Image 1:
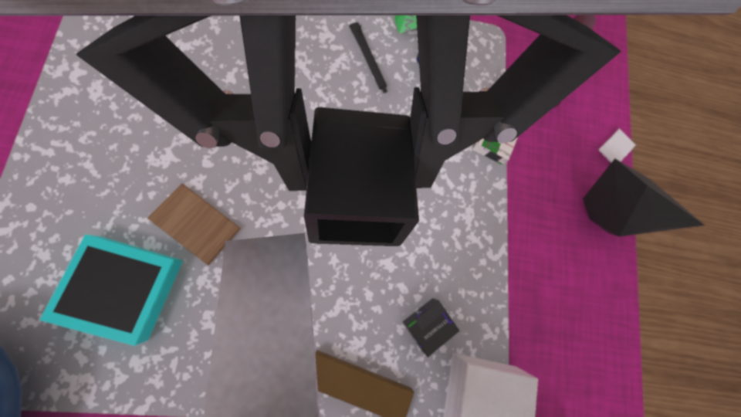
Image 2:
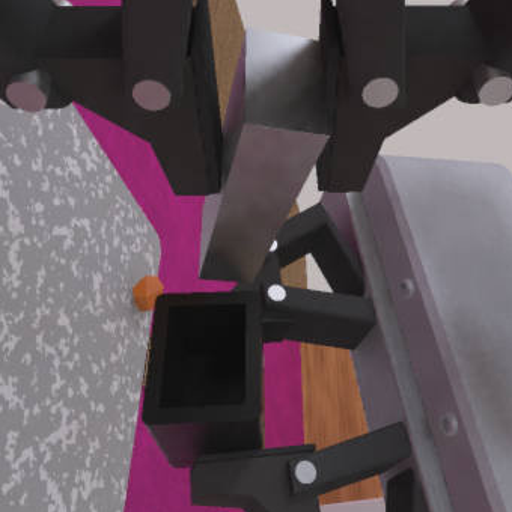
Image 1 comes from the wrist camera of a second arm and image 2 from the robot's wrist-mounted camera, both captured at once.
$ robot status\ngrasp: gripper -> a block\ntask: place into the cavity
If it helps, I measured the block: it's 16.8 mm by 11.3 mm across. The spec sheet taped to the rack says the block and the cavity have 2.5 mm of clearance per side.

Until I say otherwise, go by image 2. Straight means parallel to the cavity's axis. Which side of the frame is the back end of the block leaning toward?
Right

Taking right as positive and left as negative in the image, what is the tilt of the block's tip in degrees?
-11°

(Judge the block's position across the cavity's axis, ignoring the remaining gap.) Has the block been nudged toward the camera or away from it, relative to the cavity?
Away from it

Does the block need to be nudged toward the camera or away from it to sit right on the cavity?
Toward it

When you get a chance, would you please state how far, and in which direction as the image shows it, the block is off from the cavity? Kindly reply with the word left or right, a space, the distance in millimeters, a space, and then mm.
right 8.5 mm

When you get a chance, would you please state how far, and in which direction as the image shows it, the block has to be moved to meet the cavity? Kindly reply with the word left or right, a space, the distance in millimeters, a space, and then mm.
left 8.5 mm

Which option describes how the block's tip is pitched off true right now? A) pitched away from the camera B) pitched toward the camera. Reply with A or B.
A

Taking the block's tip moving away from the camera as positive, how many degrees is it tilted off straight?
12°

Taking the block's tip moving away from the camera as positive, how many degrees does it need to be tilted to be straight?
-12°
